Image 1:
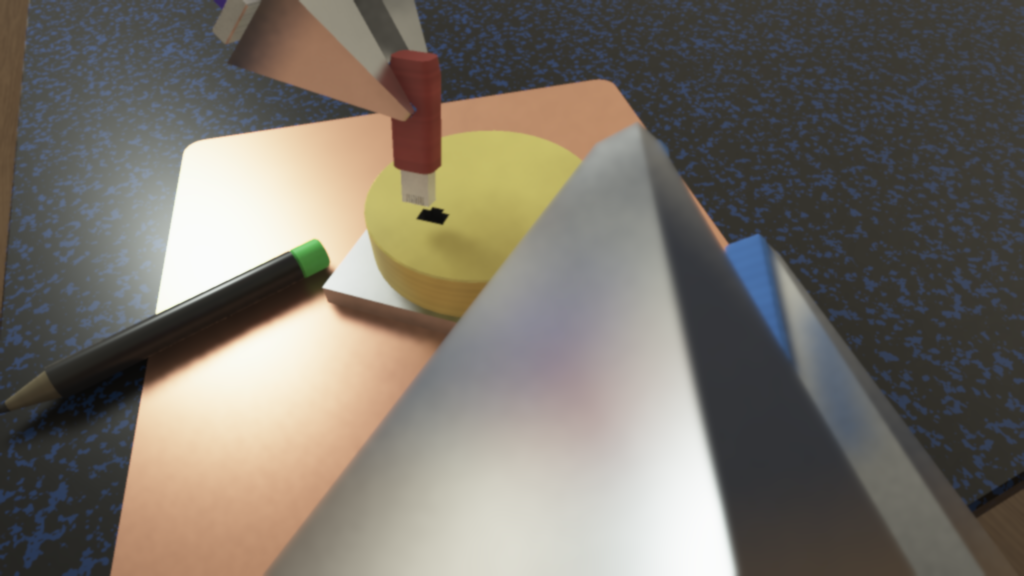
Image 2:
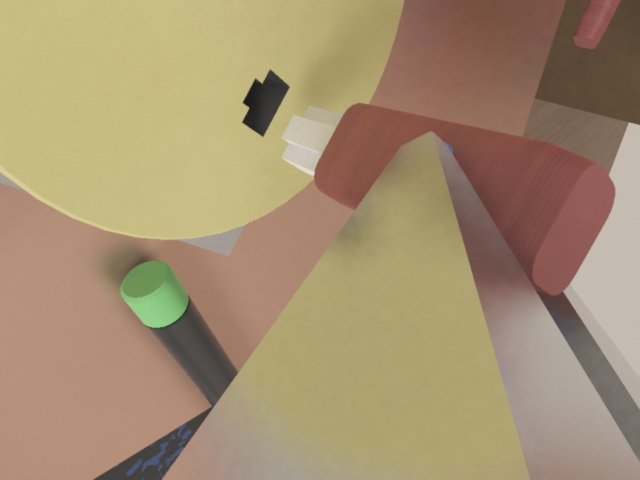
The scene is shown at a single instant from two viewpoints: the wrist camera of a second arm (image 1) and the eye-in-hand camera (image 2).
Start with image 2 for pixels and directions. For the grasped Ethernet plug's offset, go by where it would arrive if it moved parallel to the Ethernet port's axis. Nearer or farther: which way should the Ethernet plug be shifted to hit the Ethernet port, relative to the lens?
Nearer
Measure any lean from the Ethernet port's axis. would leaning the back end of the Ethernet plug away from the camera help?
yes
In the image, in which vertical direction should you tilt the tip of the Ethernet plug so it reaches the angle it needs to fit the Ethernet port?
Up
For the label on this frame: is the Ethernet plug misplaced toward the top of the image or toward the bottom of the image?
Bottom
